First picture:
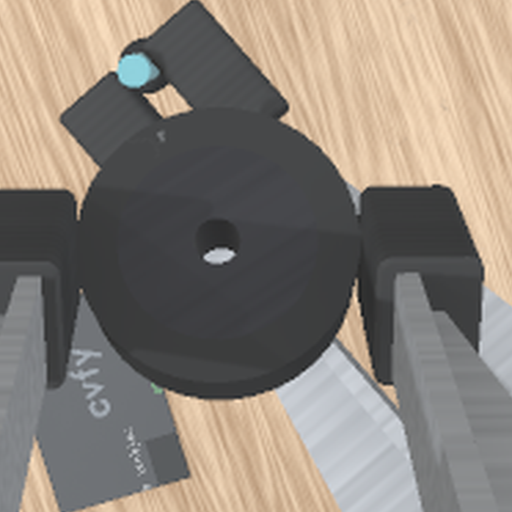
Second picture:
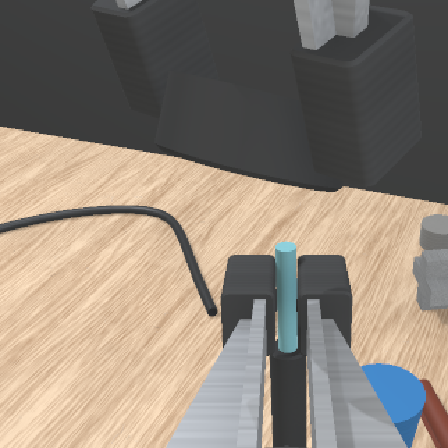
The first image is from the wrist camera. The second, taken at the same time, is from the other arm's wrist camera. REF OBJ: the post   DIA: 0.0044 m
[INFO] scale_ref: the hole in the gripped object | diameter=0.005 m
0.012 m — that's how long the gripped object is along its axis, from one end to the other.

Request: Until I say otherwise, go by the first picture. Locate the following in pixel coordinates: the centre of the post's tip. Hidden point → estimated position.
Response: (133, 70)

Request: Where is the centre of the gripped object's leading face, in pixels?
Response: (221, 269)

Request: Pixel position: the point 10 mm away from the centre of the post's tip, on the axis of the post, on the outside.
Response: (127, 73)

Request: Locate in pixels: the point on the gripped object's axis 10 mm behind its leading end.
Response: (217, 245)

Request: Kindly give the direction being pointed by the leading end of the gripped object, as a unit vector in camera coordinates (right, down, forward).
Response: [0.03, 0.32, 0.95]

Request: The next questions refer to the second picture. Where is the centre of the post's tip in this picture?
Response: (285, 246)

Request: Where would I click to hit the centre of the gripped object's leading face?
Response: (248, 168)

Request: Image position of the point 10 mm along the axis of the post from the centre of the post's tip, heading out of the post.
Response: (284, 204)

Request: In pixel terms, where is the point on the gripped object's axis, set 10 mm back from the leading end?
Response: (262, 107)

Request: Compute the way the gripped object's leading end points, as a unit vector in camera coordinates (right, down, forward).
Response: [-0.24, 0.95, 0.18]

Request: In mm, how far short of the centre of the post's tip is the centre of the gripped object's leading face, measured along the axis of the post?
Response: 28.4 mm

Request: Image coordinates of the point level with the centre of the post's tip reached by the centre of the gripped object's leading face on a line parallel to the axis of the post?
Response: (255, 314)

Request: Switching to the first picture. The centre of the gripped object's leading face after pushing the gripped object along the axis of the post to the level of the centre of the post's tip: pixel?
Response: (223, 234)

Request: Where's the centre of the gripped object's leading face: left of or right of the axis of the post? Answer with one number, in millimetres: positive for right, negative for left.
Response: 12.1

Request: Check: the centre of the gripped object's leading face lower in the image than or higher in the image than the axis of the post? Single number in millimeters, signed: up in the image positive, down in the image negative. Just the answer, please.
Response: -22.1

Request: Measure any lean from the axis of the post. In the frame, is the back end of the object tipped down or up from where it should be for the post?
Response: up

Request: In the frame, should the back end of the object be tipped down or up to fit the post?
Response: down

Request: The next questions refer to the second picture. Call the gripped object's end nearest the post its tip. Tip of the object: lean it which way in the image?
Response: Right

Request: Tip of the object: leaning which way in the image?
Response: Left

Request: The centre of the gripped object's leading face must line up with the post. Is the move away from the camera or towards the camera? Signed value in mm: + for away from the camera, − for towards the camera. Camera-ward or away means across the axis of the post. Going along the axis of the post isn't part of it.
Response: 24.4
